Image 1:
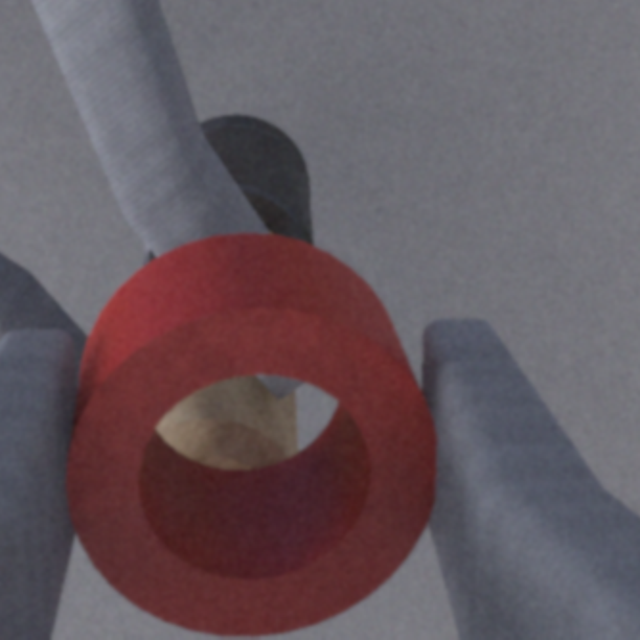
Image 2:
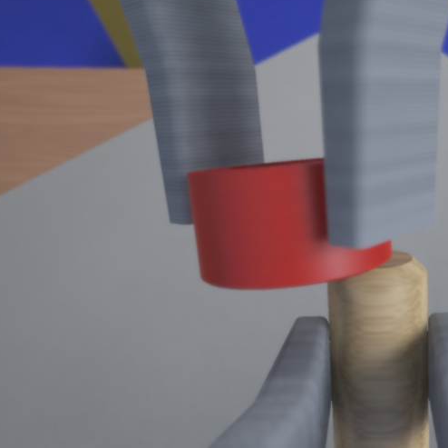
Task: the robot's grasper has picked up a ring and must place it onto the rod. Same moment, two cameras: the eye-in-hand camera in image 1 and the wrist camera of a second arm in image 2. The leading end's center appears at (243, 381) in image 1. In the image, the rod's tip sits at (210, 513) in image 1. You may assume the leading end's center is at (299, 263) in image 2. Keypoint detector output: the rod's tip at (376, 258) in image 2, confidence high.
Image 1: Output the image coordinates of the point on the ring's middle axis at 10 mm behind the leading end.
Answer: (252, 456)
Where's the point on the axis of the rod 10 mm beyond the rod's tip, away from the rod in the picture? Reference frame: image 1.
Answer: (203, 599)
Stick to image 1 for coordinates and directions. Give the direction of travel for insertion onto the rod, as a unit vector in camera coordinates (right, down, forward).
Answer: [-0.01, -0.28, 0.96]
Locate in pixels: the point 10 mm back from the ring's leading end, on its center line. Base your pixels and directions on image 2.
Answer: (290, 184)
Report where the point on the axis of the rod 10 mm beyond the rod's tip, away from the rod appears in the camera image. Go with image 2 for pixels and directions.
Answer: (374, 187)
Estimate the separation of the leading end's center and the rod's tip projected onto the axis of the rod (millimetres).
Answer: 2 mm
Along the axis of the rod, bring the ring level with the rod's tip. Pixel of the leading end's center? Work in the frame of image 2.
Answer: (299, 277)
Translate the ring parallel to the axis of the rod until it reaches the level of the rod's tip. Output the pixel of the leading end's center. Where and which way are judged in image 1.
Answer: (243, 370)
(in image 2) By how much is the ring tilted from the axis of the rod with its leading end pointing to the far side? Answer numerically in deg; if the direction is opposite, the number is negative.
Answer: -3
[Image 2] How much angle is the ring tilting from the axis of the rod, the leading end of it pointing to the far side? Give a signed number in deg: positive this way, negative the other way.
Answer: -3
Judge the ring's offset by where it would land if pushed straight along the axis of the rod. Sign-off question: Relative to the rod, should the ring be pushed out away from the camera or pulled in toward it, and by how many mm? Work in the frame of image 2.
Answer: Out away from the camera, 7 mm
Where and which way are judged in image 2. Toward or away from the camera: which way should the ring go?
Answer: Away from the camera
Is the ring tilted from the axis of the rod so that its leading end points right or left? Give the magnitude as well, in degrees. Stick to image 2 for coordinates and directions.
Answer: Right, 4°
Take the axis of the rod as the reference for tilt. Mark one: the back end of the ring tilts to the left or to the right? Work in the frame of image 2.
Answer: left
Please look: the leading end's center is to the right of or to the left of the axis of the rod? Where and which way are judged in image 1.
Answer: Right
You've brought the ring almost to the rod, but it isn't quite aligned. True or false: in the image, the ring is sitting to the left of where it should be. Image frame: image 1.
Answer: False
